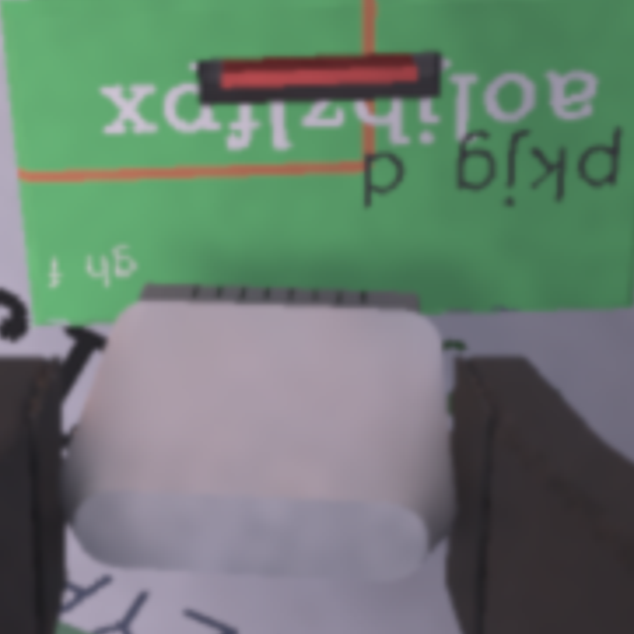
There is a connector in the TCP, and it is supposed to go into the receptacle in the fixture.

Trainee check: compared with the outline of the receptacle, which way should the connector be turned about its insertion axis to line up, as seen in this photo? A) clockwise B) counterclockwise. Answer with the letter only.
B

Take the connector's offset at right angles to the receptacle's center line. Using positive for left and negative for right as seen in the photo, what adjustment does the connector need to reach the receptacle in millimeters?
-8.1 mm

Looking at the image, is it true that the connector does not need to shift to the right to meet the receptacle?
No

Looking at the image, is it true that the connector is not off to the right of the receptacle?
Yes

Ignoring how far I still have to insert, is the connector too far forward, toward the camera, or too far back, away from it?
It's too far back.

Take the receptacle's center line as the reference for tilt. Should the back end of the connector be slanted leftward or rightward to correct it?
It should be slanted rightward.

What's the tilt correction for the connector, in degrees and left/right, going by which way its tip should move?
4° left

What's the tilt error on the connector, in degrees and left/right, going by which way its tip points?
4° right

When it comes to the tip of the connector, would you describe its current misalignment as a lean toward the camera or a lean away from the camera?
Away
